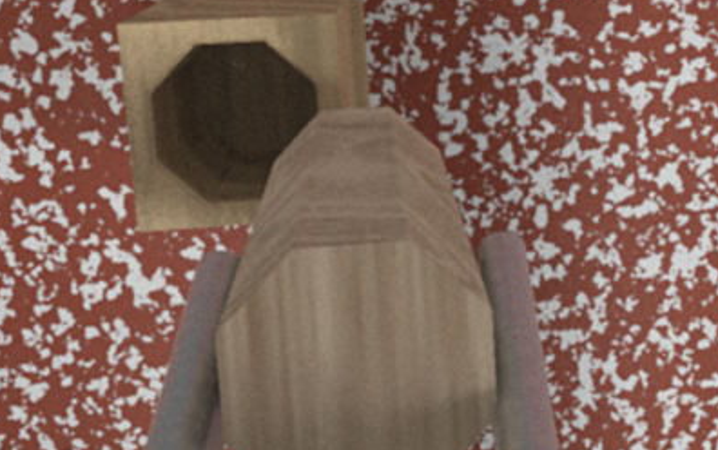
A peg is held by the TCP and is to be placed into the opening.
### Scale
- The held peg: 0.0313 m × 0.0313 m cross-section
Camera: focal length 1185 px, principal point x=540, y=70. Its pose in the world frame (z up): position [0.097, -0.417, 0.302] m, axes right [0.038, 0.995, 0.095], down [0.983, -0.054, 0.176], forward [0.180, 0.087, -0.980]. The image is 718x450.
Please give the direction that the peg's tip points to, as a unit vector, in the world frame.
[0.04, -0.06, -1.00]

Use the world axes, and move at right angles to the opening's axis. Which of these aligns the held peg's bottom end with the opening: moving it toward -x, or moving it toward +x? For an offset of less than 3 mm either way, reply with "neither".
-x

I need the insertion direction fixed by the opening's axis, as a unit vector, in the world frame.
[0.00, 0.00, -1.00]

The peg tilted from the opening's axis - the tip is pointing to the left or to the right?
Left

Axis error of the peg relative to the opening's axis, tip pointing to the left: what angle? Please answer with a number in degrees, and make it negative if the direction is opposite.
3.1

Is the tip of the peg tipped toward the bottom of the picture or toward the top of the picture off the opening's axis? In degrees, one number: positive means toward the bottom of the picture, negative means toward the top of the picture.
2.4

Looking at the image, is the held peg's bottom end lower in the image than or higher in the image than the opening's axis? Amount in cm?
Lower, 0.98 cm

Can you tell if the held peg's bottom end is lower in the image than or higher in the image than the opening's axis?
Lower

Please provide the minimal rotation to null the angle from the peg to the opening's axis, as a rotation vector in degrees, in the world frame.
[3, 2, 0]

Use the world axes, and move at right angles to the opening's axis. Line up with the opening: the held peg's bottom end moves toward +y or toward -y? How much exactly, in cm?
-y, 2.50 cm
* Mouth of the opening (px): x=235, y=123
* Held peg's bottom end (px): x=359, y=188
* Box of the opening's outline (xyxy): [150, 41, 320, 203]
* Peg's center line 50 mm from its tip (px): x=359, y=264
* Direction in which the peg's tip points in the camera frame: [-0.15, -0.13, 0.98]
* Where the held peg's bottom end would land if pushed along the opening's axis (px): x=364, y=167
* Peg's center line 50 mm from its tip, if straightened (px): x=341, y=279
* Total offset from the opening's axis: 2.72 cm
